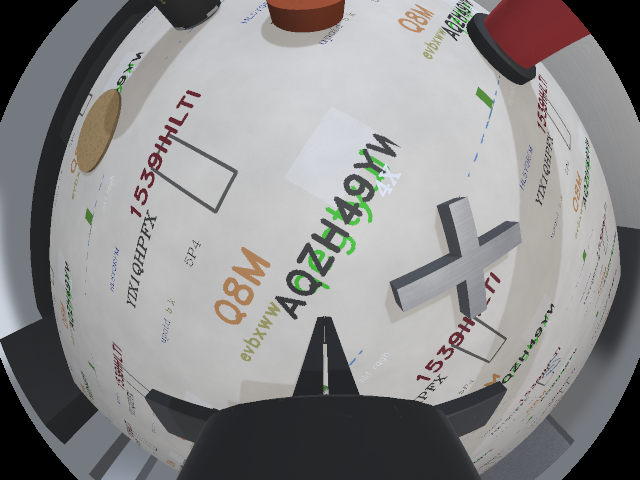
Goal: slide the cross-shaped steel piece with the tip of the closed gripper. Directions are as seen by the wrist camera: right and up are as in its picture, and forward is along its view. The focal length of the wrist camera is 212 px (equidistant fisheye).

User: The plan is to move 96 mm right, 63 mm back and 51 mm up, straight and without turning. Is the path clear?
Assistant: Yes.
